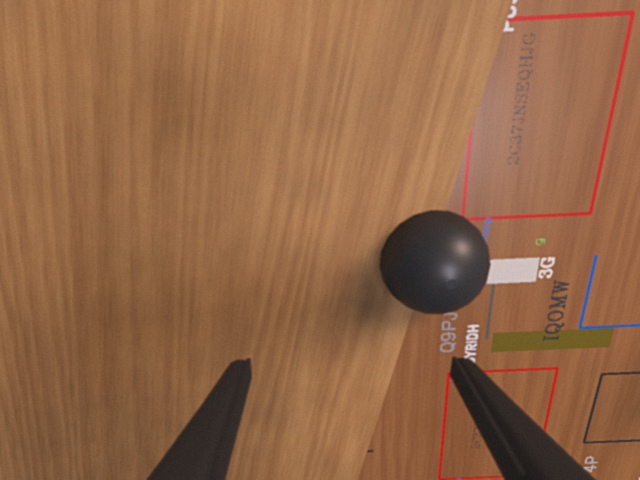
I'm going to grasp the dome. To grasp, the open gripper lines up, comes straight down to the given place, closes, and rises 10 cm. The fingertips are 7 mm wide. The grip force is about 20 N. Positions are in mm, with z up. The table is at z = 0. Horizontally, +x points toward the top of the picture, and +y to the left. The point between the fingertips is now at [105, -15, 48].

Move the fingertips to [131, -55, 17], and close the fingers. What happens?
It slips out of the fingers as they lift.
